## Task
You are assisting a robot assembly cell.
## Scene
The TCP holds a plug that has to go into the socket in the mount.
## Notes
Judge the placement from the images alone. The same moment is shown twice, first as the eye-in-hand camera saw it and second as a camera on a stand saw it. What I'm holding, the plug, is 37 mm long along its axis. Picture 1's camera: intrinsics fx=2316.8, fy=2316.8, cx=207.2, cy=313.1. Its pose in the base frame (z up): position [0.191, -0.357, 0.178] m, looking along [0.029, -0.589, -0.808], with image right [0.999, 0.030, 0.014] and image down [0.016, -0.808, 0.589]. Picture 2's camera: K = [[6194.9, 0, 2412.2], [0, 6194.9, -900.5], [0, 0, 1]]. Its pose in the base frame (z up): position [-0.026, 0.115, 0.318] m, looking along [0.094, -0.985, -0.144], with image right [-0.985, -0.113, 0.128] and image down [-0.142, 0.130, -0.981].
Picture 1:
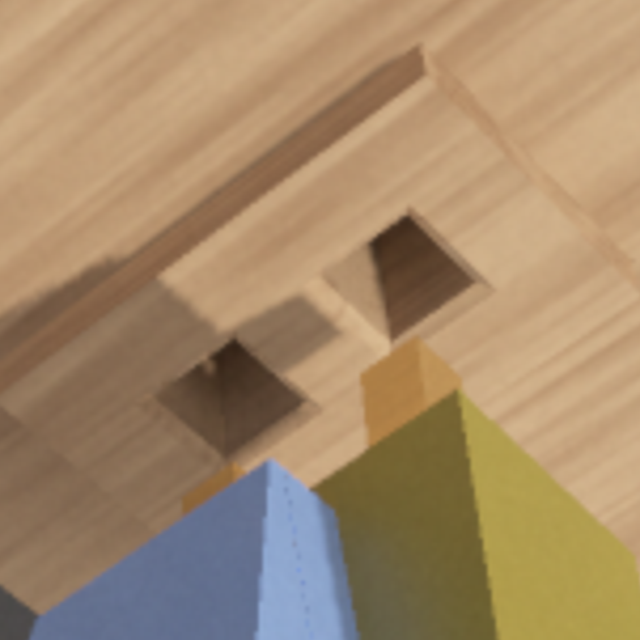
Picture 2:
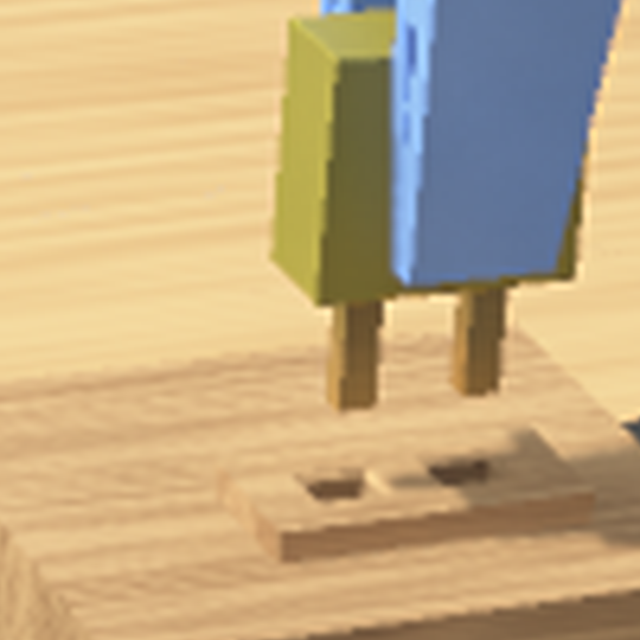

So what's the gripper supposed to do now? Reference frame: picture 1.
It's lined up and straight, so slide it straight in.
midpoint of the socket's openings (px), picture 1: [313, 348]
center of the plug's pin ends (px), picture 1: [319, 438]
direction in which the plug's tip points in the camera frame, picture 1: [-0.01, -0.59, 0.81]
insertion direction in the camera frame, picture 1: [-0.01, -0.59, 0.81]
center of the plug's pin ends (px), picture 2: [412, 396]
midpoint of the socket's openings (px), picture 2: [406, 476]
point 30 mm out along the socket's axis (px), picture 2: [431, 177]
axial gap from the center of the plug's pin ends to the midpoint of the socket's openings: 8 mm
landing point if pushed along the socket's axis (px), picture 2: [405, 478]
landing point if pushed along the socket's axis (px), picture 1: [310, 341]
